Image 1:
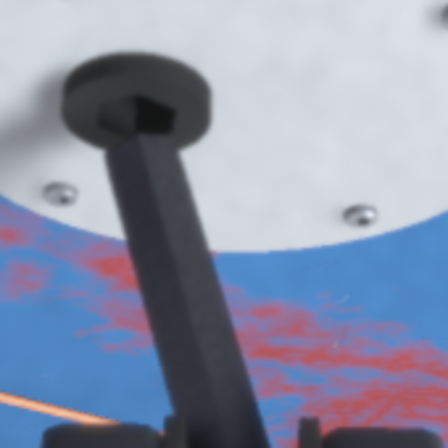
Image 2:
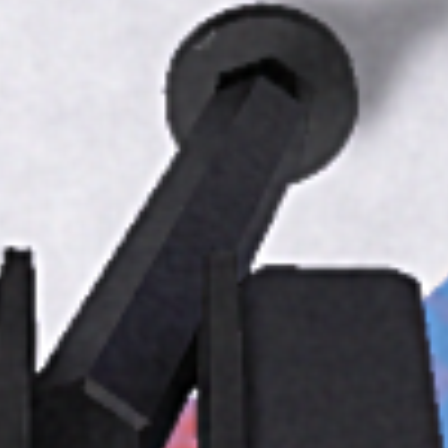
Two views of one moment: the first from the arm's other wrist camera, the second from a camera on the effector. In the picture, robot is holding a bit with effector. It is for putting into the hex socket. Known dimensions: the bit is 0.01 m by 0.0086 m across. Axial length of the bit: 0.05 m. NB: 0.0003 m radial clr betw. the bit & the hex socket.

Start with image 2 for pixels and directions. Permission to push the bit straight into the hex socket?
Not yet. Tilt the bit's rear end 16° right and 4° to the far side, pivoting on its tip. Twist it 8° clockwise, as seen from its rear end. Move the bit 0.6 mm to the far side. Then slide it straight in.
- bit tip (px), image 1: (139,151)
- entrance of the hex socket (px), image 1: (136,118)
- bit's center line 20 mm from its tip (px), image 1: (183,302)
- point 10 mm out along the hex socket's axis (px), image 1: (132,191)
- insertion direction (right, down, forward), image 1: [0.01, -0.90, 0.44]
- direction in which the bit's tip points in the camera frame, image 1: [-0.27, -0.87, 0.40]
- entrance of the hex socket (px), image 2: (261,105)
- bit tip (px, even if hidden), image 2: (259,122)
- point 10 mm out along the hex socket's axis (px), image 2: (268,157)
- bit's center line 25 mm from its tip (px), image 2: (186,256)
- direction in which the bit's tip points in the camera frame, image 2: [0.31, -0.36, 0.88]
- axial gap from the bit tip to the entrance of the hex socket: 4.3 mm
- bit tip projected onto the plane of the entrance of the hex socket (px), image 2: (256,101)
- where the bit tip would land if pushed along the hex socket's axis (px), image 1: (141,120)
